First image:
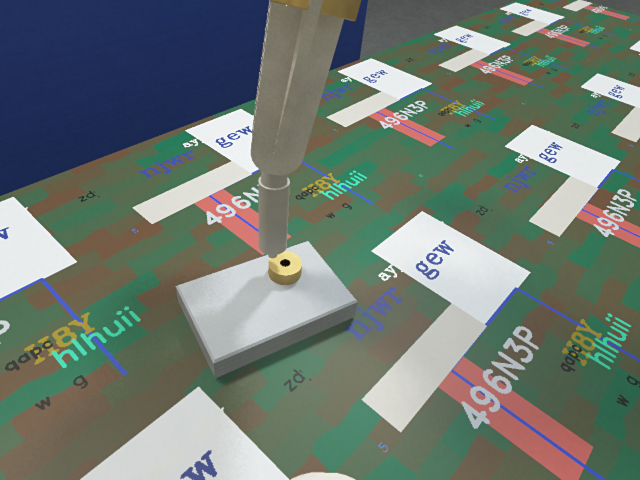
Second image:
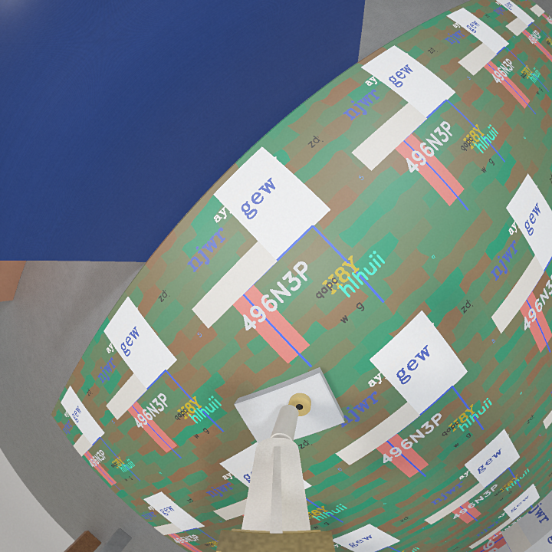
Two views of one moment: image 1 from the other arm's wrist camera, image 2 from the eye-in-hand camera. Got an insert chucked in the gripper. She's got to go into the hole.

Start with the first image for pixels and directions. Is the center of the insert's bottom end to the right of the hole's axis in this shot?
no

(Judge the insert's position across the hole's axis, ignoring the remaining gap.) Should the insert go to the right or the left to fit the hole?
It should go to the right.

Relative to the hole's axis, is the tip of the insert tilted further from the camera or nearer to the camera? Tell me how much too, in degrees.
nearer, 3°

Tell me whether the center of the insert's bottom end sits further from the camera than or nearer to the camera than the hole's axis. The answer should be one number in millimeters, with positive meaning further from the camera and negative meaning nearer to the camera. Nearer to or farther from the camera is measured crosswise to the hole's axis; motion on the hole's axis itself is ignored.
0.2

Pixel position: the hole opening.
(285,262)

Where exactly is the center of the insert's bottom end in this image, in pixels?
(272,255)

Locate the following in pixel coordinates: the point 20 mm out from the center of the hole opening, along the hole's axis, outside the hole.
(286,231)

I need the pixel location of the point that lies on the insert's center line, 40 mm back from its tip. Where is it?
(274,184)

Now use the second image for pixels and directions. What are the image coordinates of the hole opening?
(299,407)

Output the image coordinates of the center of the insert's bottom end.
(289,409)

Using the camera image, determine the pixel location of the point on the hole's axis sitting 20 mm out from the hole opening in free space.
(296,422)

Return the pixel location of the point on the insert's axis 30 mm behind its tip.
(283,431)

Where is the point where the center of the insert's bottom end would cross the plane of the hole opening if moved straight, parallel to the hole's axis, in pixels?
(290,405)

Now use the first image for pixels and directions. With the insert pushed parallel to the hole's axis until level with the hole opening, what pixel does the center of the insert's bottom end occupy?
(272,262)

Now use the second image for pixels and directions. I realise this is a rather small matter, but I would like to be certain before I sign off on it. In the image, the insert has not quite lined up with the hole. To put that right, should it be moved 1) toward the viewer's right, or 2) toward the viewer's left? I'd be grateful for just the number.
1
